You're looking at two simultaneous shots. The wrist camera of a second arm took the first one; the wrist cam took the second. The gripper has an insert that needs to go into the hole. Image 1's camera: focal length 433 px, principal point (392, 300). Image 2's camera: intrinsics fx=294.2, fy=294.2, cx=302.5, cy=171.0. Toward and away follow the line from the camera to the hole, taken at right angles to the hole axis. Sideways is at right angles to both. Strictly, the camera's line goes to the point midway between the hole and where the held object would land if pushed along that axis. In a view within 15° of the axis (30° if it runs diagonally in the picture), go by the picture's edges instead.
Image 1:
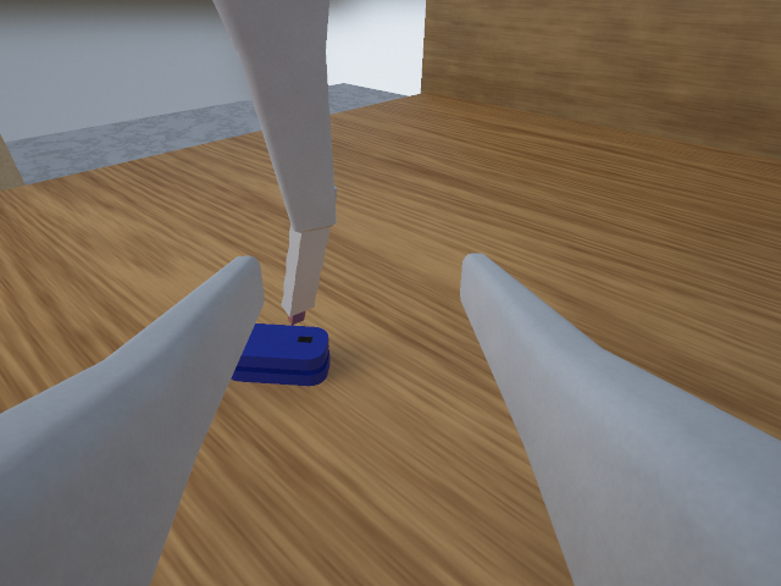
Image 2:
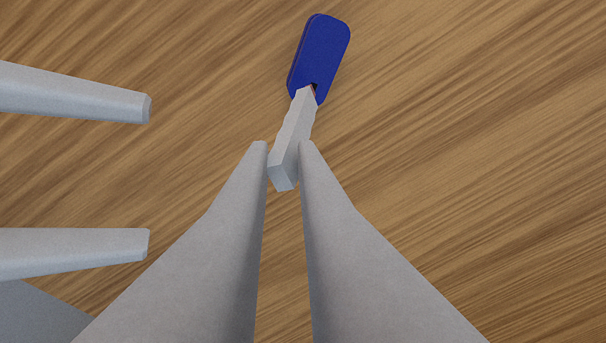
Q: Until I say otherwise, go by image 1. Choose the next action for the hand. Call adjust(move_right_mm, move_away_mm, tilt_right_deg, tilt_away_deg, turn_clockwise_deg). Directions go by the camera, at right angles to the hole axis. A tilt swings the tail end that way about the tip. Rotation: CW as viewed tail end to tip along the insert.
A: adjust(3.4, 4.2, -10, 17, 43)

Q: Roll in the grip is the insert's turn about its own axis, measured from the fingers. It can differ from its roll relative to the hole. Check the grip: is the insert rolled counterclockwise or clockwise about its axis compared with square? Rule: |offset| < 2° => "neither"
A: counterclockwise
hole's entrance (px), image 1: (305, 339)
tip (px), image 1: (295, 320)
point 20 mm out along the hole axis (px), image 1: (301, 309)
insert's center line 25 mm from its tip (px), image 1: (301, 287)
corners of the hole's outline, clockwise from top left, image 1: (299, 336), (313, 337), (311, 342), (297, 341)
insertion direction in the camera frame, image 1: [-0.03, 0.81, 0.59]
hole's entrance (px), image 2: (312, 88)
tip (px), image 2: (310, 90)
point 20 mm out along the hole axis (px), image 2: (317, 97)
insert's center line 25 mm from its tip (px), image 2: (303, 110)
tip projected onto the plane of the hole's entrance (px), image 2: (306, 83)
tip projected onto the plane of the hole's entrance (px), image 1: (299, 345)

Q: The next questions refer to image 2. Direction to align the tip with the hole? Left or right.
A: right

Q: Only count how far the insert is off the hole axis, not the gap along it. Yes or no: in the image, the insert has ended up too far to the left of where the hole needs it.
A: Yes
